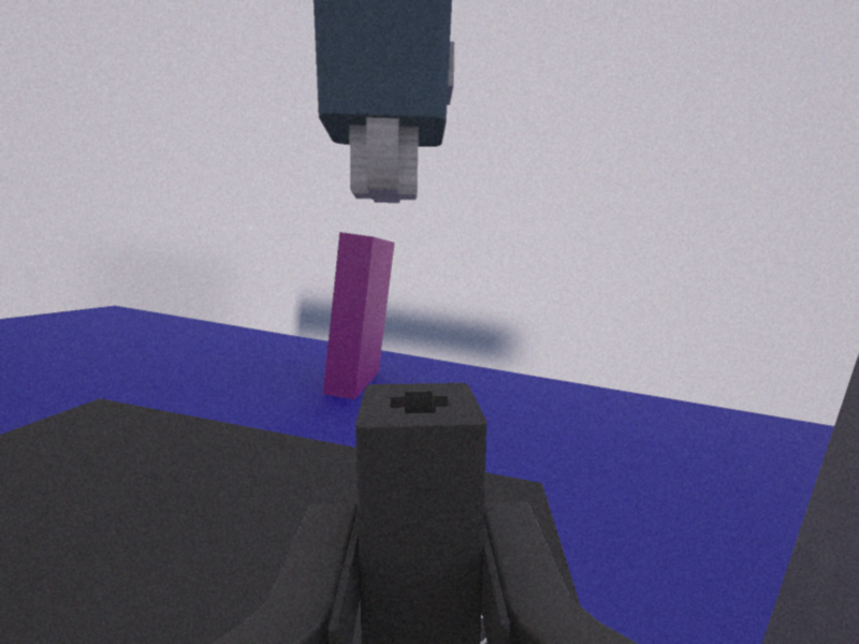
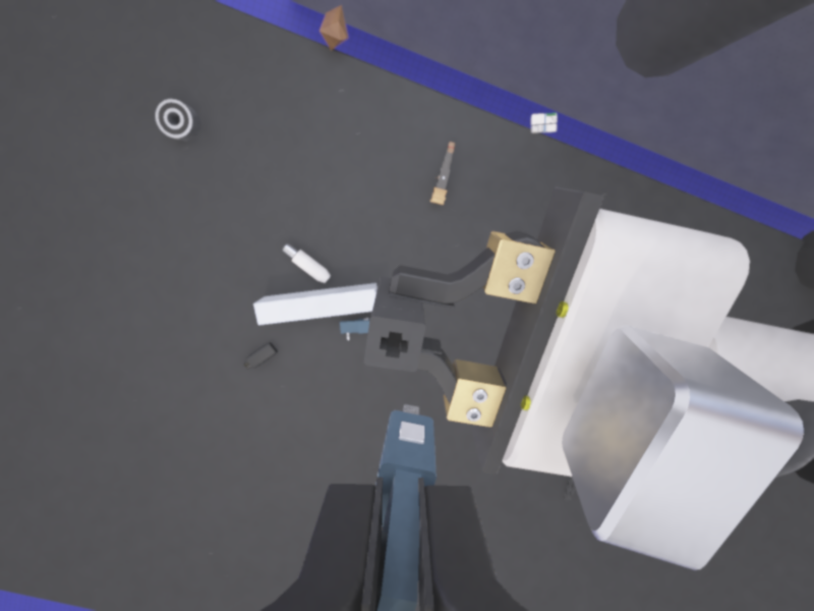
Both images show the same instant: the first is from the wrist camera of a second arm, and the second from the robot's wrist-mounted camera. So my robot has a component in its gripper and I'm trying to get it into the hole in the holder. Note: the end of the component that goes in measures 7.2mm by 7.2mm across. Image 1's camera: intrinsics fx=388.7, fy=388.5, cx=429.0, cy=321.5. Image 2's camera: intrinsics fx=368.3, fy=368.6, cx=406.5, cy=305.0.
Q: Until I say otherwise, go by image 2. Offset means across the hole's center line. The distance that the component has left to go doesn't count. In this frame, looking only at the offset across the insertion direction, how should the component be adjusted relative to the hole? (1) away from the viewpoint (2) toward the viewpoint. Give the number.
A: 2

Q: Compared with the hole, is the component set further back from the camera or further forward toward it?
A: Further back

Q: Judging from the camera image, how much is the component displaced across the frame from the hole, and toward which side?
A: 4.1 mm toward the right

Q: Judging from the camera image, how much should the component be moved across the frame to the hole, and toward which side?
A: 4.1 mm toward the left

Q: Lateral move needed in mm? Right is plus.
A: -4.1 mm

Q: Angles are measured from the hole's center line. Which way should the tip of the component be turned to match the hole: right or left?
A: Left

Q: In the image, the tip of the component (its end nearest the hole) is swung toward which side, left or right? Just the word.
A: right

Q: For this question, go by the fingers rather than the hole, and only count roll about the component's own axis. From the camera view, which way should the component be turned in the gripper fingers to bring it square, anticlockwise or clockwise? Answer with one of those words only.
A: anticlockwise

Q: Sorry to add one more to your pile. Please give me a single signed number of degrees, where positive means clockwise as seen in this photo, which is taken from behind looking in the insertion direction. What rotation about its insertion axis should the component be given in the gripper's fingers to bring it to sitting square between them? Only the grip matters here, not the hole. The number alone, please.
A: -10

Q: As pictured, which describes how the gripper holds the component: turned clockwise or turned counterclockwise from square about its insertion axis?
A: It's held turned clockwise from square.
